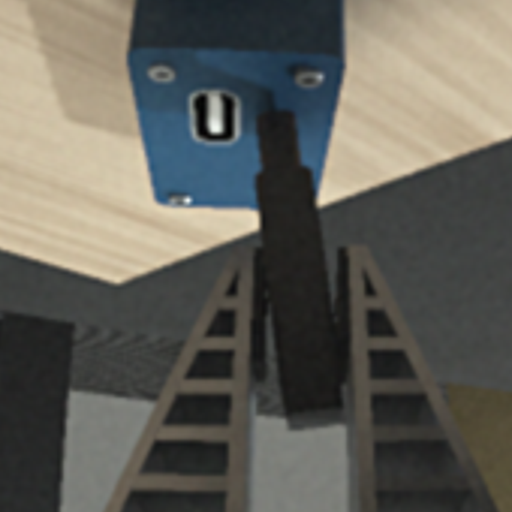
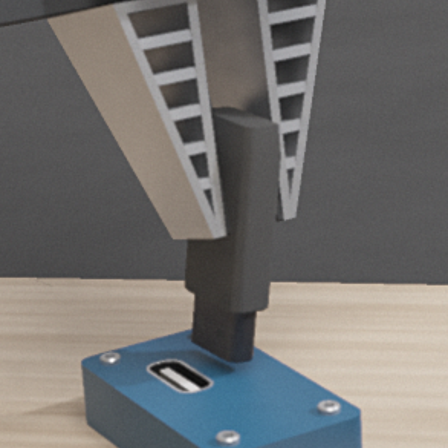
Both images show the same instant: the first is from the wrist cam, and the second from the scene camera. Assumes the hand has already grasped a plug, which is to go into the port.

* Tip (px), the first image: (276, 133)
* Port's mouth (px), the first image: (214, 118)
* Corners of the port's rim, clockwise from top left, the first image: (192, 91), (235, 93), (235, 142), (196, 140)
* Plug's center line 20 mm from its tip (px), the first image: (290, 243)
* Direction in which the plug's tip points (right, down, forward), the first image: [-0.13, -0.95, 0.29]
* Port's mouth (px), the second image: (179, 376)
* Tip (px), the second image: (221, 350)
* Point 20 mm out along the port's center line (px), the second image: (172, 283)
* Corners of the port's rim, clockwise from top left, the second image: (144, 367), (174, 358), (215, 385), (184, 393)
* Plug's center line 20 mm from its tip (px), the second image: (228, 256)
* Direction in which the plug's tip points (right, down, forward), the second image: [-0.07, 0.94, 0.32]
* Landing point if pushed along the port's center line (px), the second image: (222, 362)
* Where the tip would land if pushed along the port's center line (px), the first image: (276, 119)

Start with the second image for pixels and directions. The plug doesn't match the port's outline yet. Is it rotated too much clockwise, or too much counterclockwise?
It's rotated too much counterclockwise.

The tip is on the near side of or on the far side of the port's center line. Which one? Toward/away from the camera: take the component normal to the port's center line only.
Far side

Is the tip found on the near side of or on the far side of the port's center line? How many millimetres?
5.5 mm to the far side

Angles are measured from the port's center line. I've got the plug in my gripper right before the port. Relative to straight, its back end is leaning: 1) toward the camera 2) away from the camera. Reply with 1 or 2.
2

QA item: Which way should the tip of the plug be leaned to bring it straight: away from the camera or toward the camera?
The tip should be leaned 3.7° away from the camera.

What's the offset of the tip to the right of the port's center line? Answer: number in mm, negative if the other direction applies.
8.9

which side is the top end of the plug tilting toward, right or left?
right

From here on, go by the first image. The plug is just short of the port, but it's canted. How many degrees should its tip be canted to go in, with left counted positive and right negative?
-8.5°

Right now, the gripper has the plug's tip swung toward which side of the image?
Left
